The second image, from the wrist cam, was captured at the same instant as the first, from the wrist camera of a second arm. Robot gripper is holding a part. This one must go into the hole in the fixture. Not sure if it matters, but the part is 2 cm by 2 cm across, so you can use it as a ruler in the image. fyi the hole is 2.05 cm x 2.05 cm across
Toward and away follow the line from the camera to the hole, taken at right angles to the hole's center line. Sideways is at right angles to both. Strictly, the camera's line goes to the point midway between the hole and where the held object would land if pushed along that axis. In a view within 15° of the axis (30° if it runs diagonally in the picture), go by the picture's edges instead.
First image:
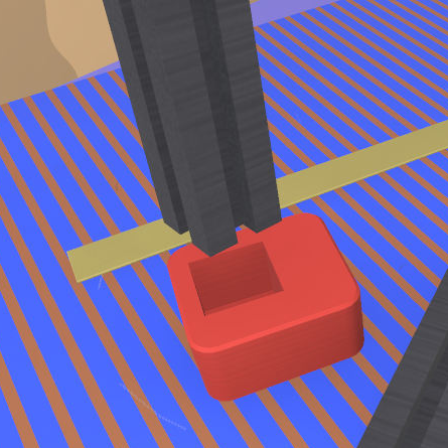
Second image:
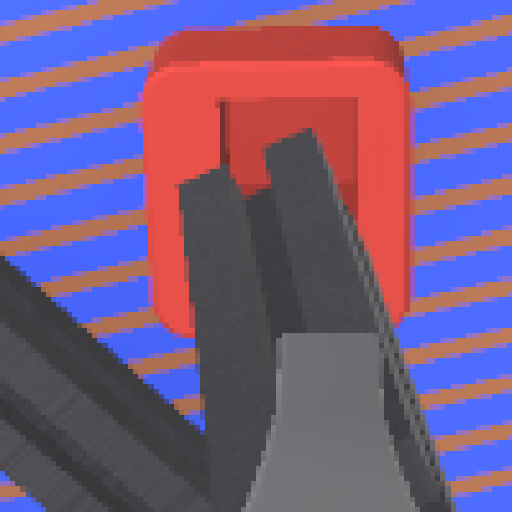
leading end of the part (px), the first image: (223, 221)
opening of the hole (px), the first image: (235, 276)
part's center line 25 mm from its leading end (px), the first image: (203, 127)
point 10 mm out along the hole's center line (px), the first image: (227, 249)
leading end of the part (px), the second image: (273, 216)
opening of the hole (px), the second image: (289, 163)
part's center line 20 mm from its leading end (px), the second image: (287, 278)
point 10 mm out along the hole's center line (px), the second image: (288, 186)
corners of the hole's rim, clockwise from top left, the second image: (218, 99), (357, 96), (359, 226), (223, 229)
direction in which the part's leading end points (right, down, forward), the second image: [-0.10, -0.39, 0.91]
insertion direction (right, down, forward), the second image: [0.02, -0.35, 0.94]
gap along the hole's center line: 20.8 mm
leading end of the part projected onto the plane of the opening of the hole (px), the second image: (277, 167)
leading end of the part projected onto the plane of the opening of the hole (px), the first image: (239, 280)
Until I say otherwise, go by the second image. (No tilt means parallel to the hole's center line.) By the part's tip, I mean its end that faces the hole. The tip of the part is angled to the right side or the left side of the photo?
It is angled to the left side.
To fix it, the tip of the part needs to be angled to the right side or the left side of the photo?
It needs to be angled to the right side.
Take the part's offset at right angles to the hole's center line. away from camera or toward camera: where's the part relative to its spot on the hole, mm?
away from camera, 0.8 mm
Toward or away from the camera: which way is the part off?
Away from the camera
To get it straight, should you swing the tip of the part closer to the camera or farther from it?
farther
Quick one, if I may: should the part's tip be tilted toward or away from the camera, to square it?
Away
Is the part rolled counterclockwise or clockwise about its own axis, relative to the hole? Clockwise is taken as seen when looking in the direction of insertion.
counterclockwise
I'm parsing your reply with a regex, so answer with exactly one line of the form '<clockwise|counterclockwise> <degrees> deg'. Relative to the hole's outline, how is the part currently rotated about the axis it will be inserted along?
counterclockwise 21.6 deg
